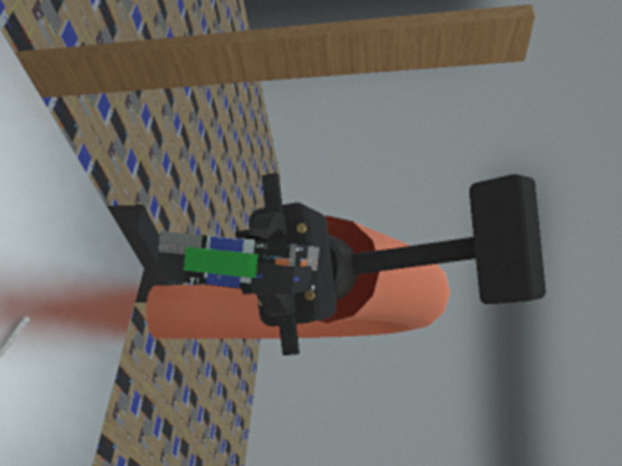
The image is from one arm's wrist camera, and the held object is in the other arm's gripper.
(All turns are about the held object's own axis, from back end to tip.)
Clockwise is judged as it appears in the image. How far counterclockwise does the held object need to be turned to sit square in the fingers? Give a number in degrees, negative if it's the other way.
13
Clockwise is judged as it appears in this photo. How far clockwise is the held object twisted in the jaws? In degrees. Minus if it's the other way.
13
